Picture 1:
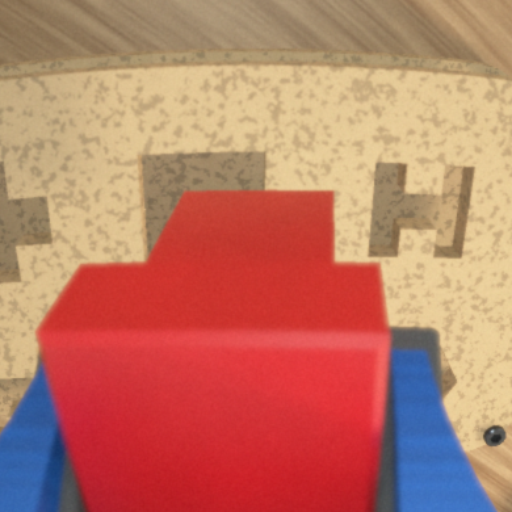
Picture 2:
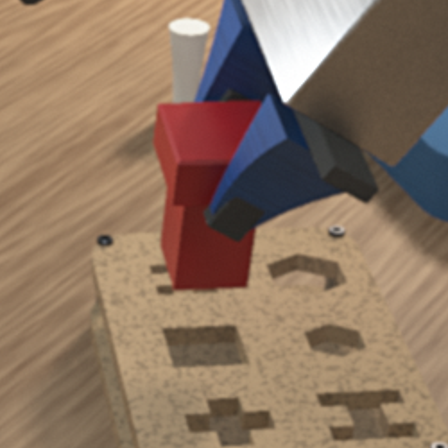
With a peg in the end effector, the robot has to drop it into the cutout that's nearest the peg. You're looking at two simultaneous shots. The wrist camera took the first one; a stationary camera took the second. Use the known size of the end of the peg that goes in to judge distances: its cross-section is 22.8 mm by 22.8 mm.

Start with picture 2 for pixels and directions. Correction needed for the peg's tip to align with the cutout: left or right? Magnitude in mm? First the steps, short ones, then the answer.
Leading end at (202, 269), cutout at (205, 346)
Gap along the axis ≈ 21.3 mm
Pushed straight in, it lands at (199, 329)
Its miss has a component of 6.8 px left
Scale that way ≈ 3.25 px/mm
Offset = 6.8 / 3.25 = 2.1 mm
Answer: Right, 2.1 mm
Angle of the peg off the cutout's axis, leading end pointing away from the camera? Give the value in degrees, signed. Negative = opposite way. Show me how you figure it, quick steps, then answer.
If it were straight, the peg would be seen about 61° from end-on
It's seen about 53° from end-on
Its rear end leans 61 - 53 = 8° closer to the camera, so its leading end points farther from the camera
Answer: 8
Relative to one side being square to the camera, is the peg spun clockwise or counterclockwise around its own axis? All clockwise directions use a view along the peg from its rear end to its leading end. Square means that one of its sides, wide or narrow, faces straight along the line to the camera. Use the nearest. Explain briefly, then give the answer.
Across its leading end, its midline runs from (170, 270) to (235, 268)
Square to the camera, that would run from (169, 264) to (236, 273)
So it's rolled about 16° counterclockwise
Answer: Counterclockwise
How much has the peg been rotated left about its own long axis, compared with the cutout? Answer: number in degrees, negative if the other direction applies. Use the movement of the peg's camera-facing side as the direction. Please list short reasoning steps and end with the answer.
Across its leading end, its midline runs from (170, 270) to (235, 268)
Matched to the cutout, that would run from (169, 269) to (235, 268)
So it's rolled about 2° right
Answer: -2
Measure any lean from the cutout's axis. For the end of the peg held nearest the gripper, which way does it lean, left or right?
right
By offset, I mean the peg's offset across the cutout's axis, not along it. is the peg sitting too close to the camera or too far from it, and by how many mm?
too far from the camera, 9.7 mm
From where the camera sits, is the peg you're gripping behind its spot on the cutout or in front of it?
Behind
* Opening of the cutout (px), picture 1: (202, 212)
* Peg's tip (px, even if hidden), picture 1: (261, 254)
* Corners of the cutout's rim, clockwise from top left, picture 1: (137, 155), (266, 151), (264, 266), (145, 270)
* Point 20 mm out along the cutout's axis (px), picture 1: (199, 253)
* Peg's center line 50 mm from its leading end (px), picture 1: (218, 467)
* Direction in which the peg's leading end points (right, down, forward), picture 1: [0.02, -0.62, 0.79]
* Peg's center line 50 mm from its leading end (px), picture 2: (220, 132)
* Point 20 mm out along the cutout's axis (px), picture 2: (208, 289)
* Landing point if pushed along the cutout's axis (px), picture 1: (255, 210)
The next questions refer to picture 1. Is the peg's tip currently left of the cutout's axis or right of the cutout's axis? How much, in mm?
Right, 9.9 mm
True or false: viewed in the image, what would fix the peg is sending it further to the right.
False
